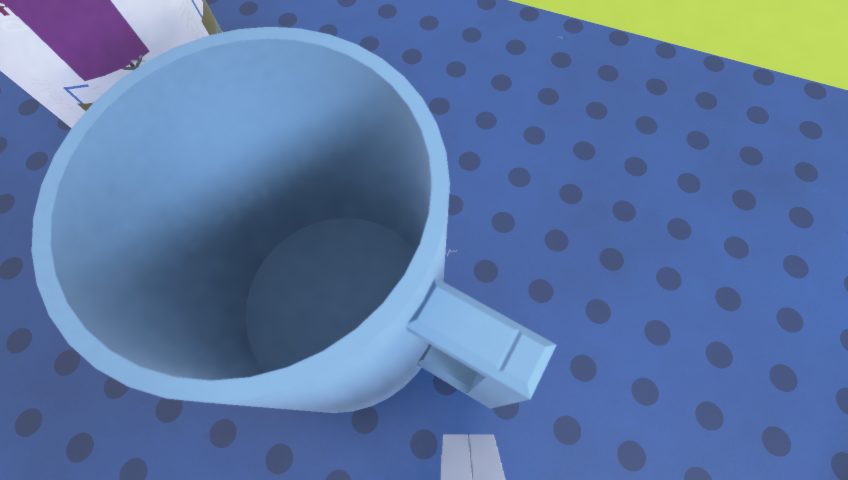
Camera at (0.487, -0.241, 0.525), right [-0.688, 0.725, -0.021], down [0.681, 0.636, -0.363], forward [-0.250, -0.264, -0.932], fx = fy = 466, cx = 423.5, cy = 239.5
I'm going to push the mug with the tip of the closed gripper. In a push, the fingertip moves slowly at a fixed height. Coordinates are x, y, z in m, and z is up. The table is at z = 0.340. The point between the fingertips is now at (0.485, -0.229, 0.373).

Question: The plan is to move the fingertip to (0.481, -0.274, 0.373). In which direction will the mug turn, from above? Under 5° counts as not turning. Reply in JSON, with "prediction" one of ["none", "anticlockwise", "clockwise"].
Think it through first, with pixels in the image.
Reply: The push goes from (468, 446) to (374, 333).
In the image, it goes mostly up.
The center of mass is at (330, 282). Projected to the push's height, it's at (338, 292).
The push's line passes through the center of mass.
Pushing up, through the center of mass, slides it with almost no turn.
Answer: {"prediction": "none"}

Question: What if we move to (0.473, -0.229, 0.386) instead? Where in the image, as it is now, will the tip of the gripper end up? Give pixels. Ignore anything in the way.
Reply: (500, 414)

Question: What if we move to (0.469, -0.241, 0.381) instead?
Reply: (476, 373)

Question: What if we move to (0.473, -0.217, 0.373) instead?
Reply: (526, 443)
